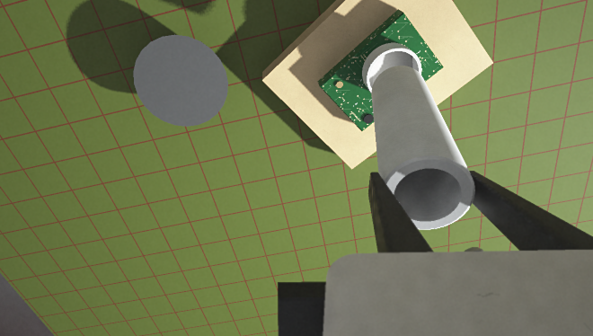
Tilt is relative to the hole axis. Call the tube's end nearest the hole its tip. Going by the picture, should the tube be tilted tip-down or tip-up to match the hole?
tip-up
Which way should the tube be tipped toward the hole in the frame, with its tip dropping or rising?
rising
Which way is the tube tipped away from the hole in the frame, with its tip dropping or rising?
dropping
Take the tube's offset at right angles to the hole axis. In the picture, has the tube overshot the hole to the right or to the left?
It has overshot to the left.
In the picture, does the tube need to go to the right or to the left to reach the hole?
It needs to go to the right.
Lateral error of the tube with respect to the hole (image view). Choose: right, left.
Left
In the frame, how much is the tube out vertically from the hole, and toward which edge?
2.6 mm, toward the bottom edge
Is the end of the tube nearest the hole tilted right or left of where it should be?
right
